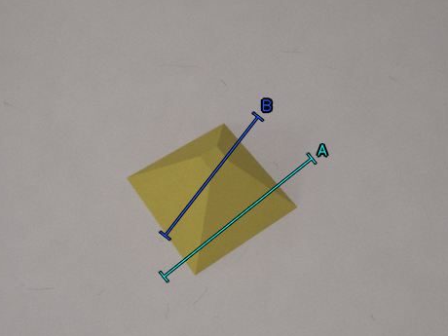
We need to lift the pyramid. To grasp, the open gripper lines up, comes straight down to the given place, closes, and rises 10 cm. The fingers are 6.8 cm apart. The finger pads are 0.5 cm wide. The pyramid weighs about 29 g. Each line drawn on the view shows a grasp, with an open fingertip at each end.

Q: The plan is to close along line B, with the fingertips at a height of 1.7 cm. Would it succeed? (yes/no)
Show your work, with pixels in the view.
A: Open fingertips: (165, 235) and (258, 116)
Way in: clear.
The fingers overlap it by 1.1 cm from their tips.
They meet a corner or a slope.
That's too steep for friction to hold.
Answer: no
